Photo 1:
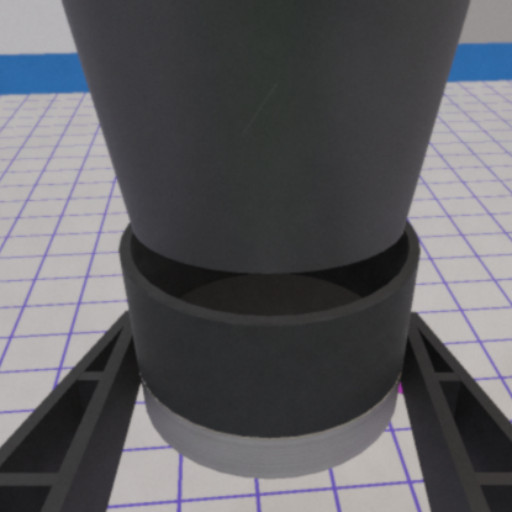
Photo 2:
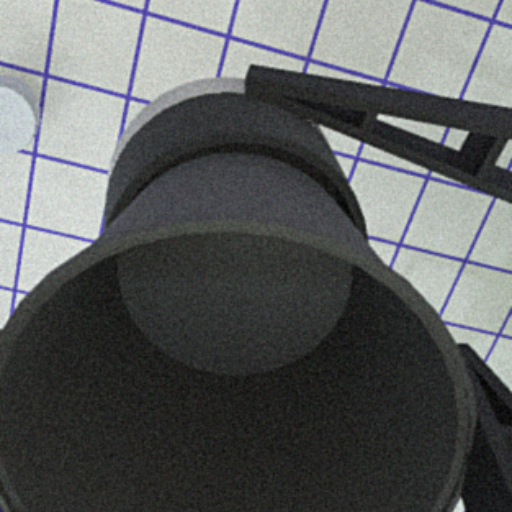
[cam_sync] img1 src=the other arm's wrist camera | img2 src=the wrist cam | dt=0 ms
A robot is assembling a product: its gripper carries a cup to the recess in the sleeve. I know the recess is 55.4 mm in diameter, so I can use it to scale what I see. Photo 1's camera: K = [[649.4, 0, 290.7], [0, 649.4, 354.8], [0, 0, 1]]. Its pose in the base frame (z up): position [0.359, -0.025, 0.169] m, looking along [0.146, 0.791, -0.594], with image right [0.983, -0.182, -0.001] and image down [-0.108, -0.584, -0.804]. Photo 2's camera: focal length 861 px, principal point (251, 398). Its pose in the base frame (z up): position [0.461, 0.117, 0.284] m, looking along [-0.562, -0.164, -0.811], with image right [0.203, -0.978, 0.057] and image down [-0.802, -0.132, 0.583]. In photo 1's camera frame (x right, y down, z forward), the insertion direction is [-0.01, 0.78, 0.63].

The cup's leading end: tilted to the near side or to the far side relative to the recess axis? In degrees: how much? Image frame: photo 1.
Near side, 6.7°
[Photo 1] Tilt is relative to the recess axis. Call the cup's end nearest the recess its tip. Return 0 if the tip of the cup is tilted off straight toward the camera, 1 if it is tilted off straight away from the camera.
0
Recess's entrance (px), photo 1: (270, 235)
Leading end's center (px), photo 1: (269, 215)
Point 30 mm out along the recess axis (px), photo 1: (269, 79)
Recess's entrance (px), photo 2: (237, 265)
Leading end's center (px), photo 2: (235, 273)
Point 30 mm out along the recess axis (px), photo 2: (251, 335)
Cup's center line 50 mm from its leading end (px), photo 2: (229, 400)
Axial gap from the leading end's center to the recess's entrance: 4.0 mm
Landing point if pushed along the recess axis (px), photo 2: (233, 265)
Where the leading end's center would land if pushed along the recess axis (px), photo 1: (269, 233)
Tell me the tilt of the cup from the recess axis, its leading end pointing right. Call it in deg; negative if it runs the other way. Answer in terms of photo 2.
5.8
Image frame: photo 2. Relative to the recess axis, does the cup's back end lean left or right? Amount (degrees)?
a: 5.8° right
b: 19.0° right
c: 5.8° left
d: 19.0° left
c
